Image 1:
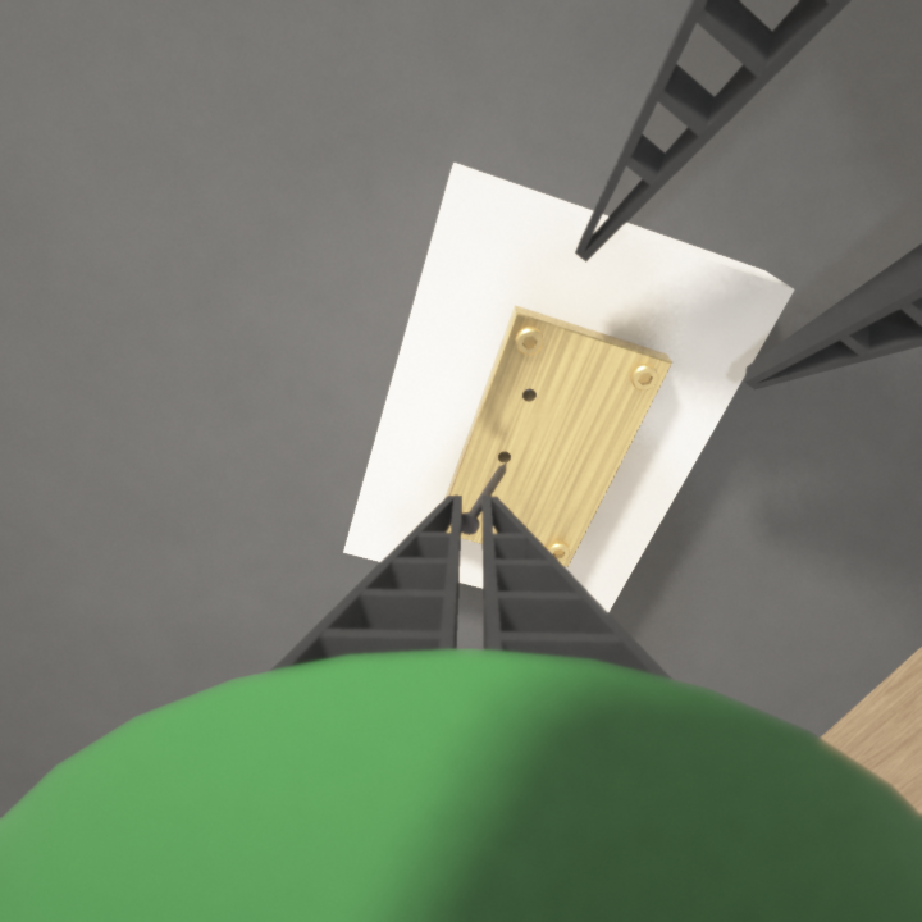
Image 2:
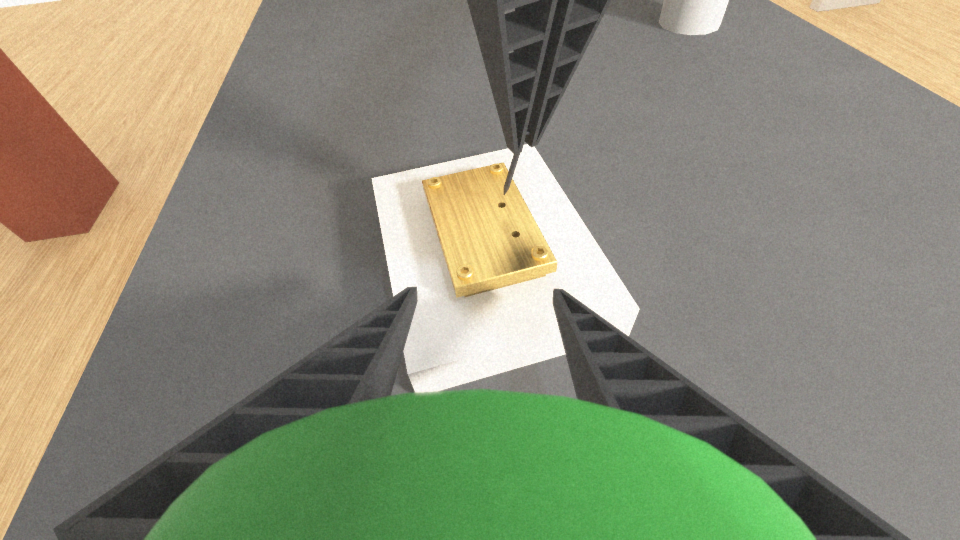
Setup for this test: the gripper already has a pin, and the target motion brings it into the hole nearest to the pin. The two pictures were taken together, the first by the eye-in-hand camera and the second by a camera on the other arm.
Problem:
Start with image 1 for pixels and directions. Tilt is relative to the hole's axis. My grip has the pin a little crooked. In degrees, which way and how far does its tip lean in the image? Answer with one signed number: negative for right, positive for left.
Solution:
-18°

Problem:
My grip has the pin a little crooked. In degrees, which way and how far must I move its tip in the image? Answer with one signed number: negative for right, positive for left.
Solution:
18°
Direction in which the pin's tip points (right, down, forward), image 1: [0.34, -0.44, 0.83]
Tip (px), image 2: (504, 195)

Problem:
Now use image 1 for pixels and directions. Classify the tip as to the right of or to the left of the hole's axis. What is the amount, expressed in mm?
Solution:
Right, 0.3 mm
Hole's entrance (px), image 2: (501, 205)
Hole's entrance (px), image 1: (504, 457)
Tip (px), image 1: (505, 463)

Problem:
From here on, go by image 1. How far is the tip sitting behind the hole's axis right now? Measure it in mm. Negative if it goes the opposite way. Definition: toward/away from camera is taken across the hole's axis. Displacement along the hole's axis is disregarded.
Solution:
-2.1

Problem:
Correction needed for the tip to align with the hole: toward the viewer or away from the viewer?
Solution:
Away
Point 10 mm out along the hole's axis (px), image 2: (501, 187)
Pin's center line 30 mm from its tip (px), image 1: (467, 523)
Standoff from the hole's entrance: 7.2 mm
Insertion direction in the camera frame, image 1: [0.02, -0.50, 0.87]
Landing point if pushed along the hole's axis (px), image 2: (504, 207)
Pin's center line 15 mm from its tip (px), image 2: (513, 164)
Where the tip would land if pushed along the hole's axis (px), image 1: (504, 450)
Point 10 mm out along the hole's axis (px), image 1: (505, 476)

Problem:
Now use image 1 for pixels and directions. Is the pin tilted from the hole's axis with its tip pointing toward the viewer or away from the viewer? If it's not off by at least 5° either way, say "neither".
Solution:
neither

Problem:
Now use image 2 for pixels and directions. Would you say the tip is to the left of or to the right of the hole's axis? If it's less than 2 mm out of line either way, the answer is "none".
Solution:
none

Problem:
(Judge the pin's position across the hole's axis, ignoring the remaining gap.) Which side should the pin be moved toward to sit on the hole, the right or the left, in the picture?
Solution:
left

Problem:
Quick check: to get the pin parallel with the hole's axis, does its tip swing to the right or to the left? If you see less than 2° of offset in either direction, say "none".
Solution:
Right

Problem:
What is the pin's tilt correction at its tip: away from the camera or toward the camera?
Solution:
The tip needs 10° away from the camera.

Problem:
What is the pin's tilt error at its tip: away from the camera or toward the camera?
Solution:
The tip is off by 10° toward the camera.
